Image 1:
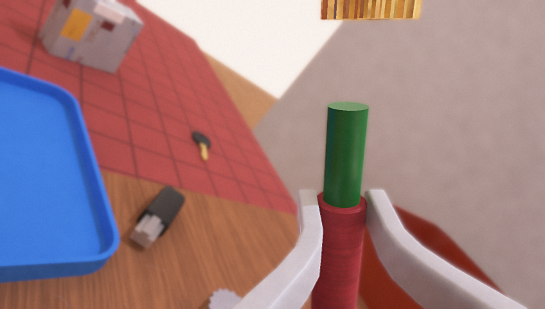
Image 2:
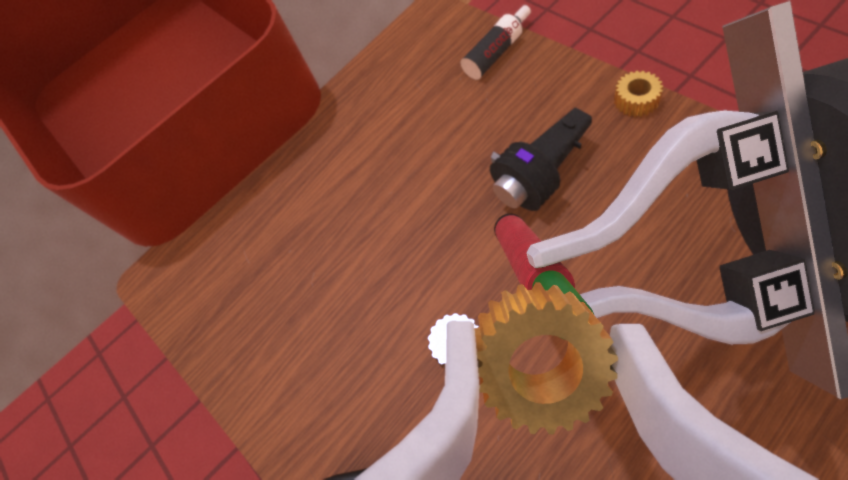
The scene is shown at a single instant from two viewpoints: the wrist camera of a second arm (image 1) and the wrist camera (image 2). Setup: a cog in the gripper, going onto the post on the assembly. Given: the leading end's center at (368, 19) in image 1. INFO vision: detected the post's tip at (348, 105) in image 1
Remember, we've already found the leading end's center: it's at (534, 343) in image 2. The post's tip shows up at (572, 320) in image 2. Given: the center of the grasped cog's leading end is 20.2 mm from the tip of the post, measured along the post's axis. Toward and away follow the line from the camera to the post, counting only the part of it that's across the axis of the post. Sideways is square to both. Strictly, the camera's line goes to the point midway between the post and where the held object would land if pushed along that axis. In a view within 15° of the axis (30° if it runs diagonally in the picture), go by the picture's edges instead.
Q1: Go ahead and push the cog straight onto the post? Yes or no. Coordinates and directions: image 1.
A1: No. Shift the cog 3.2 mm left and 12.0 mm towards the camera. Then guide it straight on.
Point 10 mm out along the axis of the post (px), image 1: (351, 64)
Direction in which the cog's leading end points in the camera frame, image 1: [0.01, 0.94, 0.35]
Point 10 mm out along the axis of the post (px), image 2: (583, 336)
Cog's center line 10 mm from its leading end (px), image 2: (544, 366)
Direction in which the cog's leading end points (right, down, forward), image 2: [0.04, -0.19, 0.98]
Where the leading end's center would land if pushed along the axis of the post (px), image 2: (520, 309)
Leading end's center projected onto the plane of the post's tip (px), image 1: (361, 97)
